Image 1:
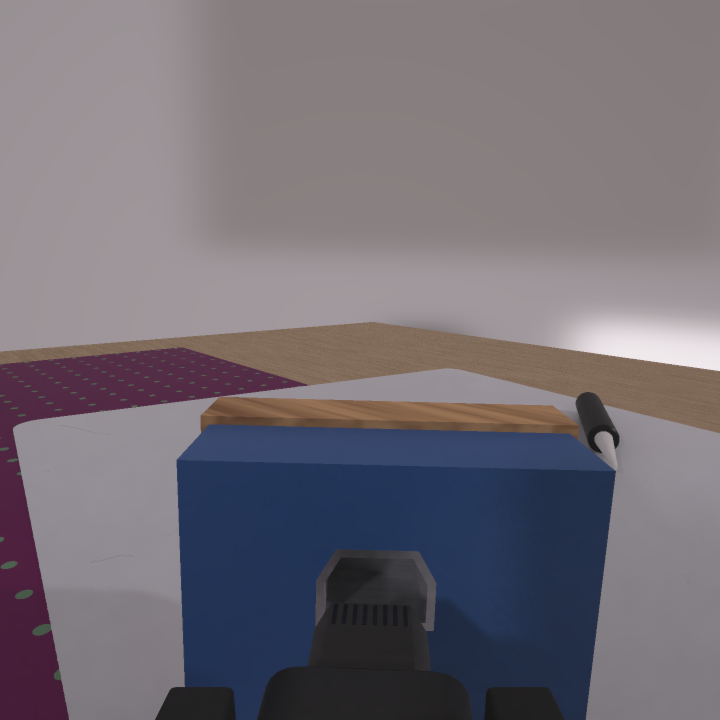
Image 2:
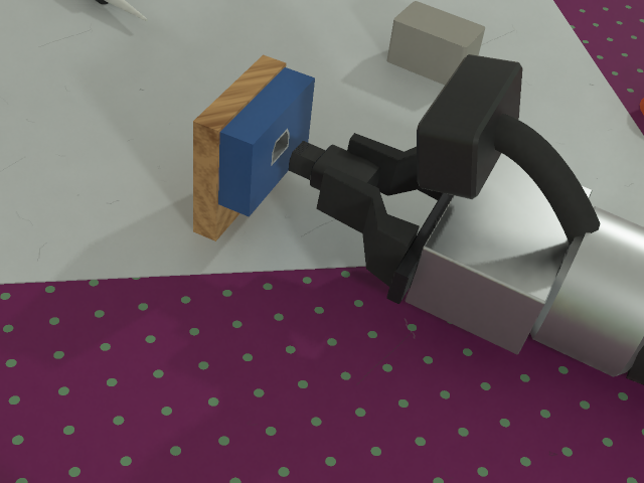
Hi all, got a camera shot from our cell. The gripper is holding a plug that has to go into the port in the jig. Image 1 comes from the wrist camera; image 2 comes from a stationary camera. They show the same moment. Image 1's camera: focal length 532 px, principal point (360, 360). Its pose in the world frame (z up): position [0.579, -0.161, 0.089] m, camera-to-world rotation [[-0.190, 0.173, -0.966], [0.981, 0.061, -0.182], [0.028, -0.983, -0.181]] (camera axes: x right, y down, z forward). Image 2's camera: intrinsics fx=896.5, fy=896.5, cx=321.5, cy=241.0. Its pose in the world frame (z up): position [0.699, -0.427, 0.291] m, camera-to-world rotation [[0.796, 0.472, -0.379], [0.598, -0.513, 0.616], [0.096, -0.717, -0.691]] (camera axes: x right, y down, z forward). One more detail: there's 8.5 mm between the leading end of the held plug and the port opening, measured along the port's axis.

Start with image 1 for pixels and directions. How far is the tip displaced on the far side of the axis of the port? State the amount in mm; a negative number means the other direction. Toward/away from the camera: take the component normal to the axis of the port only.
0.4

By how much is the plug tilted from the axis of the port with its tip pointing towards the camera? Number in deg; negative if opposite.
1

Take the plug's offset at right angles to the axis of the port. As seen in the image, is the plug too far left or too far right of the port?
Too far left
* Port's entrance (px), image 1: (375, 590)
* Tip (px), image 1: (370, 635)
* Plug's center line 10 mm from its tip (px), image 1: (367, 703)
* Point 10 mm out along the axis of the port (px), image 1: (378, 641)
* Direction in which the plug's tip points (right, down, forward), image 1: [0.05, -0.20, 0.98]
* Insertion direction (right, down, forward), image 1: [0.00, -0.18, 0.98]
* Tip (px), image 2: (296, 154)
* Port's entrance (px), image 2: (280, 145)
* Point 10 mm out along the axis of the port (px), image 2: (300, 153)
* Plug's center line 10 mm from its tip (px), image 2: (316, 162)
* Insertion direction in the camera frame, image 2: [-0.90, -0.37, 0.25]
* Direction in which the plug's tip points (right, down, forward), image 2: [-0.87, -0.41, 0.28]
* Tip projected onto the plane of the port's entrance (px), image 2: (279, 147)
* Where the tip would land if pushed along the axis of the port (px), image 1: (369, 593)

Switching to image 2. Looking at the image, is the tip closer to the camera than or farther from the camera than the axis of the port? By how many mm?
0.4 mm closer
